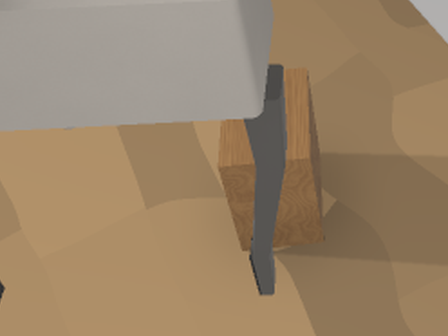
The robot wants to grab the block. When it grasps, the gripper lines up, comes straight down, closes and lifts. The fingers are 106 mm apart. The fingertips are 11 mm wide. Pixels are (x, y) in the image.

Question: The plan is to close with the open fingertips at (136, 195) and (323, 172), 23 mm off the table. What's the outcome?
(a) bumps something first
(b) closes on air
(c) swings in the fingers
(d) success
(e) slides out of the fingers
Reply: d
